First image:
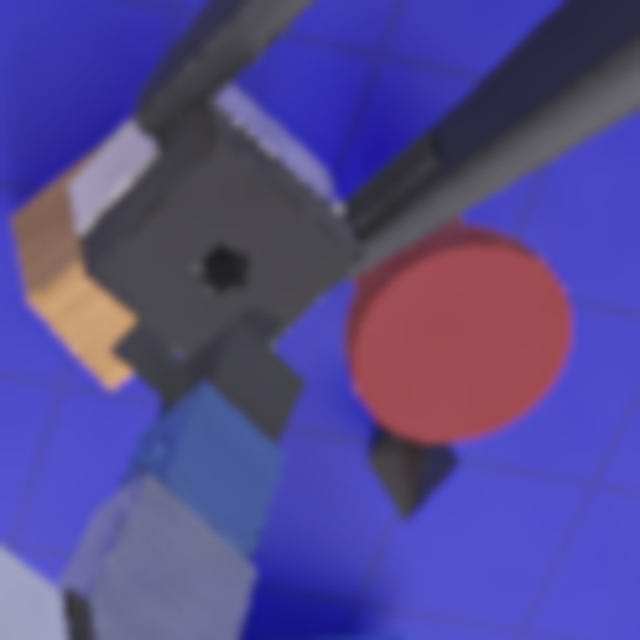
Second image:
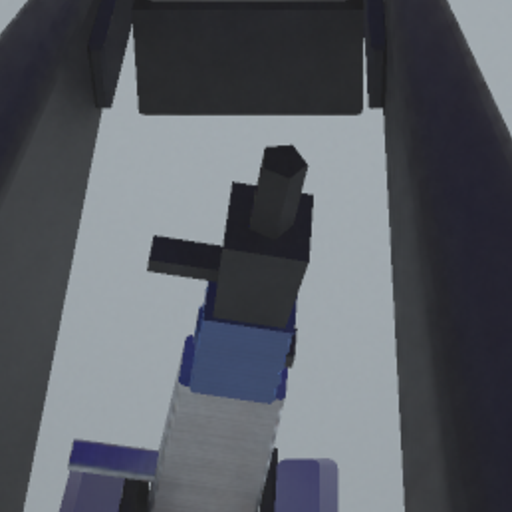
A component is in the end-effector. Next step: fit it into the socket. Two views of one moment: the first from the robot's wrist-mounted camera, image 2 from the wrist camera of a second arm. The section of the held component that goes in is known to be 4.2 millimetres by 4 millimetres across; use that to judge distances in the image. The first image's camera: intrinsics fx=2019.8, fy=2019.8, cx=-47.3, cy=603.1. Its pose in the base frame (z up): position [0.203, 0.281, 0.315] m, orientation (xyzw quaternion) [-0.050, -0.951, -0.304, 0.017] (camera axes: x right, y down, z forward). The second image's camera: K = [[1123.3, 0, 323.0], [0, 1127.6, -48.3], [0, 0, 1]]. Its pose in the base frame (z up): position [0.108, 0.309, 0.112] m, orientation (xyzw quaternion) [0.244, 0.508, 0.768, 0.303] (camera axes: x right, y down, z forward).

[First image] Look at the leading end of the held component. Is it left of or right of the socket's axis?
Right
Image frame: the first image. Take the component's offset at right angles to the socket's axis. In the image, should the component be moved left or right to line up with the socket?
Left
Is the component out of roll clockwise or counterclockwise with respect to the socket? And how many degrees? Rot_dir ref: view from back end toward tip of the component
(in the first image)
1° counterclockwise
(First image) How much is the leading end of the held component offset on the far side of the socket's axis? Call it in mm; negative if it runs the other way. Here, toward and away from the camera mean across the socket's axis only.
1.8
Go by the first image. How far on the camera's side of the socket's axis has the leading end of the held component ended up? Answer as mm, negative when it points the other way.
-1.8
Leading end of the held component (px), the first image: [258, 327]
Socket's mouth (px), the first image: [224, 269]
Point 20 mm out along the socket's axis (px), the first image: [254, 372]
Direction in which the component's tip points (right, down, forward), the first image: [0.30, -0.59, 0.75]
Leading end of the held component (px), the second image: [284, 160]
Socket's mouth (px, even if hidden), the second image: [256, 66]
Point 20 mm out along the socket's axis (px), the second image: [261, 260]
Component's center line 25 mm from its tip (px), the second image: [244, 326]
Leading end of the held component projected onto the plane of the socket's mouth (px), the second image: [282, 67]
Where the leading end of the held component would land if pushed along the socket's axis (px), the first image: [244, 282]
